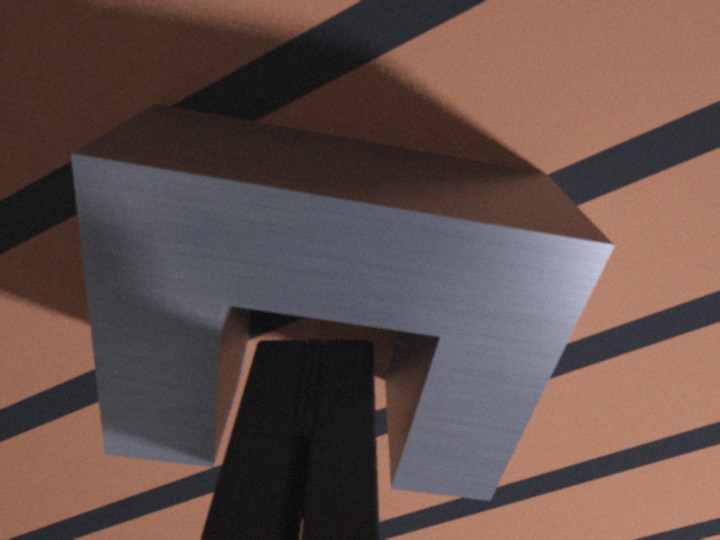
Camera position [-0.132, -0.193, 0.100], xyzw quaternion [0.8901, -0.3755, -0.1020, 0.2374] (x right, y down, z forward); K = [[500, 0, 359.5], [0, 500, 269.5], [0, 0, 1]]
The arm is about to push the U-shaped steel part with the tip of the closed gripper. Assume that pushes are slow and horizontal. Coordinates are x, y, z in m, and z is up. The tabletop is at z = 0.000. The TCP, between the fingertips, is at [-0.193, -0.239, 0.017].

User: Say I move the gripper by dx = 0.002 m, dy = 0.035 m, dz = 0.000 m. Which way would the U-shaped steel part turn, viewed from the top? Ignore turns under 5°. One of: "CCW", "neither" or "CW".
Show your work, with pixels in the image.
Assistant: The push goes from [317, 381] to [187, 281].
In the image, it goes mostly left.
The center of mass is at [333, 292].
The push's line passes below the center of mass.
Pushing left, below the center of mass, turns it clockwise.
Answer: CW

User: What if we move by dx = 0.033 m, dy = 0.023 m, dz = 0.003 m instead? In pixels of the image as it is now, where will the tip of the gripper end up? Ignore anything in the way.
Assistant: [345, 222]
